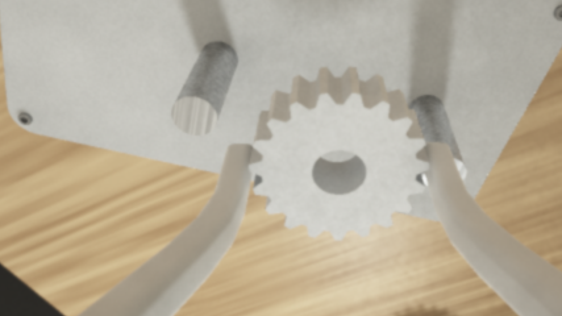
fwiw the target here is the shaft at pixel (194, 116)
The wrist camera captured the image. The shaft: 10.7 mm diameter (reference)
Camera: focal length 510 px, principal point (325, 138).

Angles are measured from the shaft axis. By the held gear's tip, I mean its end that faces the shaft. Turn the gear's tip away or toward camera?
toward
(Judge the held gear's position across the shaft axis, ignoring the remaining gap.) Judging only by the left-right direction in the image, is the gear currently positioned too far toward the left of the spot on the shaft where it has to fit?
No
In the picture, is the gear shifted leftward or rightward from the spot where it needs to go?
It's shifted rightward.
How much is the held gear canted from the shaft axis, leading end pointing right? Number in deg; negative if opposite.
-1
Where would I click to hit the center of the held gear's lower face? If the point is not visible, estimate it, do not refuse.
(337, 141)
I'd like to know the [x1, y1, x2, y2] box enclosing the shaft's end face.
[171, 96, 217, 135]
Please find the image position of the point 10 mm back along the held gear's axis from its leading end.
(338, 165)
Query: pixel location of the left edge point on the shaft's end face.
(171, 111)
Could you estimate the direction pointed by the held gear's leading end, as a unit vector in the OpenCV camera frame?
[-0.01, -0.53, 0.85]
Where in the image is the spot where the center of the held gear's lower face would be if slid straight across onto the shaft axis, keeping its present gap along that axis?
(192, 120)
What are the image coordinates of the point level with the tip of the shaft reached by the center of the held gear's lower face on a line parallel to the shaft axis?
(337, 136)
